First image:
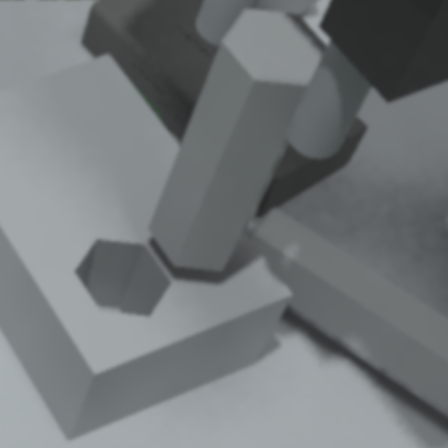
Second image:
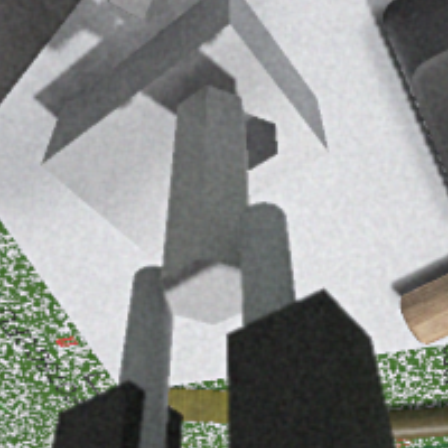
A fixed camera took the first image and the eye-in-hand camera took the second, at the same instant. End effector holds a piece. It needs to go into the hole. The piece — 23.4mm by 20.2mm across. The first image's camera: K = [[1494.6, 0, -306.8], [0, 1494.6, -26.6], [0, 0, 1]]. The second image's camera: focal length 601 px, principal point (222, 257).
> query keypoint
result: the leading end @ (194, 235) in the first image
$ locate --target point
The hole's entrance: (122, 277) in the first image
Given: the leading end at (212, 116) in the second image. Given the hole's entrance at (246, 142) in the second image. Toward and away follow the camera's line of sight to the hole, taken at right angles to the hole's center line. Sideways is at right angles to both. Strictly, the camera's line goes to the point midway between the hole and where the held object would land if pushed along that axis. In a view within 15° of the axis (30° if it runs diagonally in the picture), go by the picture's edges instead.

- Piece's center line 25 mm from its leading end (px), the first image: (218, 179)
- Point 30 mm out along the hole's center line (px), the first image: (148, 211)
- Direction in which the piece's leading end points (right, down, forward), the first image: [0.01, 0.67, 0.74]
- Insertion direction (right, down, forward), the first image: [0.01, 0.67, 0.74]
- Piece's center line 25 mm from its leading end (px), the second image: (211, 163)
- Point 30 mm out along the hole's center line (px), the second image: (249, 197)
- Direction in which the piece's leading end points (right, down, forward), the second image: [0.00, -0.71, 0.71]
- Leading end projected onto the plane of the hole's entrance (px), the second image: (212, 103)
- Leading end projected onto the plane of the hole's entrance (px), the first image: (186, 252)
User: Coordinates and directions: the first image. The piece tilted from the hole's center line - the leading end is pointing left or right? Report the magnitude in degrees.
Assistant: 0.0°
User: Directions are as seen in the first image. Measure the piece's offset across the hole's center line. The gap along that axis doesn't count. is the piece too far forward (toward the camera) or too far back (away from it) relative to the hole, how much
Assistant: too far back, 14.9 mm
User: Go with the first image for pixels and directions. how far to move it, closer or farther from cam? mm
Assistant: closer, 14.9 mm
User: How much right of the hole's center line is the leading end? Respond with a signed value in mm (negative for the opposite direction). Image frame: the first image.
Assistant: 12.0
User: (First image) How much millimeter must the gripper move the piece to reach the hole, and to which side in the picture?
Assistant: 12.0 mm to the left
